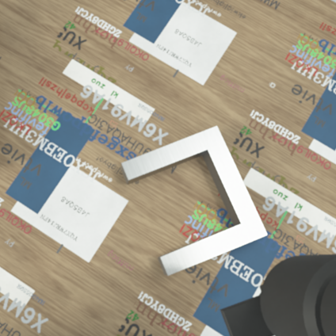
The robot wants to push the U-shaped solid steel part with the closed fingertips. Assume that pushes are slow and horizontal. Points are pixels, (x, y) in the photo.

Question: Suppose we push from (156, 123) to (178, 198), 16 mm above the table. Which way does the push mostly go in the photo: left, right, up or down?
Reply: down

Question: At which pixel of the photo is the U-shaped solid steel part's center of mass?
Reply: (201, 195)

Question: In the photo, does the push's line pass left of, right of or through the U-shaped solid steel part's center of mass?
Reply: Left of it

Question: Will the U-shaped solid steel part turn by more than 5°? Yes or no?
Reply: Yes
